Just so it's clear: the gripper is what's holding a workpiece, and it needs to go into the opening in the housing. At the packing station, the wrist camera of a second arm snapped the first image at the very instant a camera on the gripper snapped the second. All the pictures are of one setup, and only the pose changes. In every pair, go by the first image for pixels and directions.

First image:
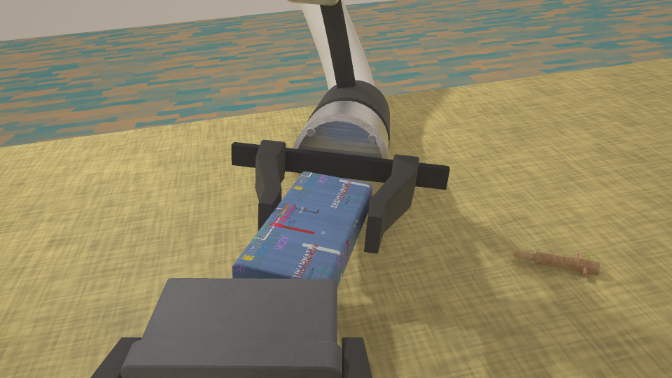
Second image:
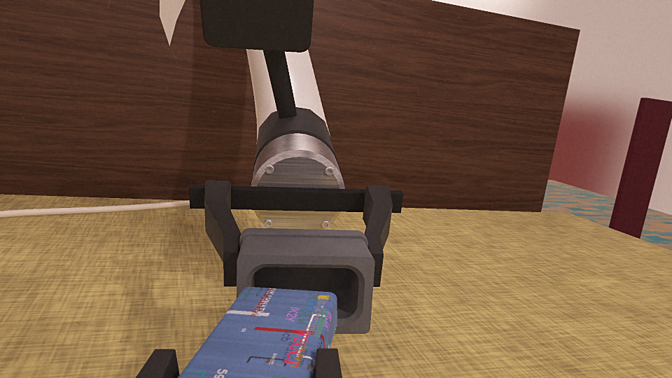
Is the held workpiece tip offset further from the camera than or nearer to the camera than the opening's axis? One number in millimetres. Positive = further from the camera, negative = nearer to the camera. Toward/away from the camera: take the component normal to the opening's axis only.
-1.4
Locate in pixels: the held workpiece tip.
(278, 290)
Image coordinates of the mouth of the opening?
(256, 314)

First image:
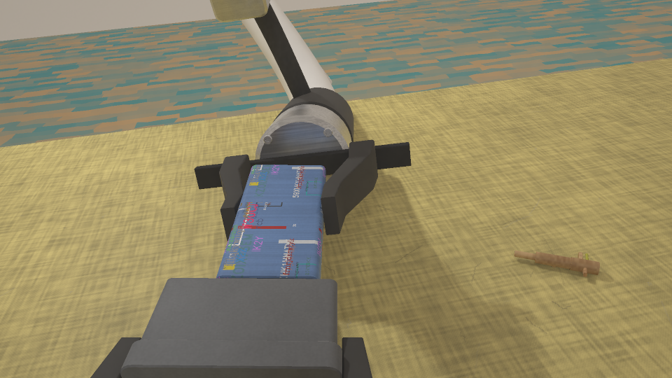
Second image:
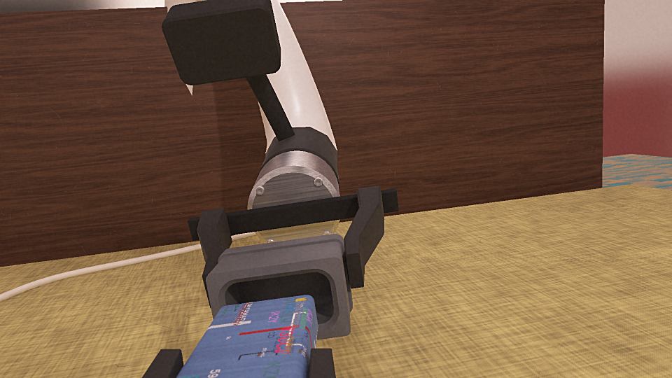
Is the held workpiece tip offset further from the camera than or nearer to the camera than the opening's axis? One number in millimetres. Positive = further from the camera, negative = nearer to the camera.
+0.1
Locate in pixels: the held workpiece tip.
(268, 292)
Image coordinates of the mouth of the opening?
(256, 314)
